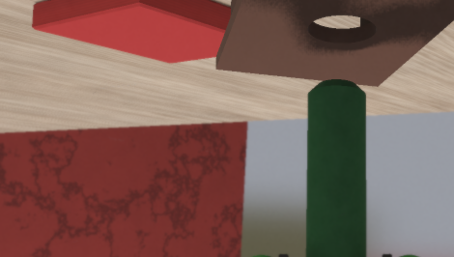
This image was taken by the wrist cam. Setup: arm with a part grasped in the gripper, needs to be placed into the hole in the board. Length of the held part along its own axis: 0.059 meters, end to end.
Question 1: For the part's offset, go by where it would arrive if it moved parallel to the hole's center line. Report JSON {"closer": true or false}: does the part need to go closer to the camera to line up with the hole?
{"closer": true}
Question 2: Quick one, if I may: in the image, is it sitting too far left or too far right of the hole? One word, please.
left
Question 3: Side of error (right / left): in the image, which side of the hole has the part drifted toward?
Left
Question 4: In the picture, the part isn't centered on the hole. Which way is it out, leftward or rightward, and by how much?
Leftward, 0.8 mm
